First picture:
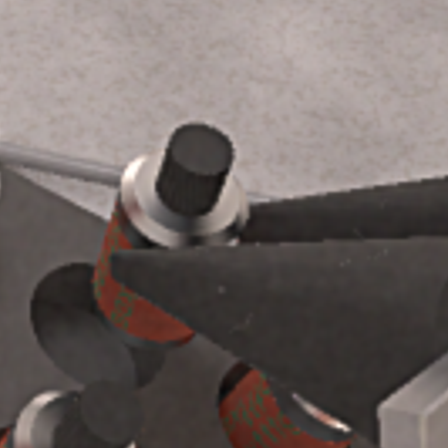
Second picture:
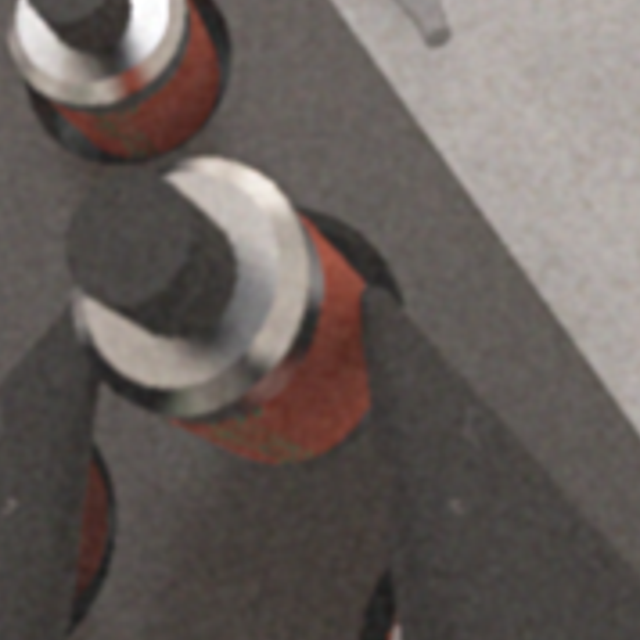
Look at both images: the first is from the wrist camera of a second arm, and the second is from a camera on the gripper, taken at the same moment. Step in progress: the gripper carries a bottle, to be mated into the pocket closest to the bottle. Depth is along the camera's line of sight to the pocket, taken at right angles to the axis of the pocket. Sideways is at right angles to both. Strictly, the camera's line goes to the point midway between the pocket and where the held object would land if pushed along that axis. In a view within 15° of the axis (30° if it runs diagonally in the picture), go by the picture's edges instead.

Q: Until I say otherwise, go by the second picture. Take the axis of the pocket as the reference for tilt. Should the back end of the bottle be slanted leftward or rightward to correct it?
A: It should be slanted rightward.
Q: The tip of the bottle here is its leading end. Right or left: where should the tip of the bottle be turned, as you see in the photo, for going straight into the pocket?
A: left
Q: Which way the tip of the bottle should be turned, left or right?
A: It should be turned to the left.
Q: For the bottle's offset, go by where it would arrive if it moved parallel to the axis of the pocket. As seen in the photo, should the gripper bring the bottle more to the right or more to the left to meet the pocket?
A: It should bring it more to the left.
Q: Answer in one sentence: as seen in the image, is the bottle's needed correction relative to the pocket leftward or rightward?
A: Its needed correction is leftward.
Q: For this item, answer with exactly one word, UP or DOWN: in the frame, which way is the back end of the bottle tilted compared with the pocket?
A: UP
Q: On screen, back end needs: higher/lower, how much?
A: Lower, 7°
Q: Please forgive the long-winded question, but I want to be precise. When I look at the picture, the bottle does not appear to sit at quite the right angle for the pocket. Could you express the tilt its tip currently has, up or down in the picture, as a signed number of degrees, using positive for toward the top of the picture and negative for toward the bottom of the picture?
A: -7°
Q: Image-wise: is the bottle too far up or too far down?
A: Too far down
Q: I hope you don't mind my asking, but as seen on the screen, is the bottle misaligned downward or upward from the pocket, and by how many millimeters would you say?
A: Downward, 4.6 mm
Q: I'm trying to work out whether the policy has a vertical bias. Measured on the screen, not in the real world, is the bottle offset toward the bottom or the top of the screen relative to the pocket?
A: Bottom
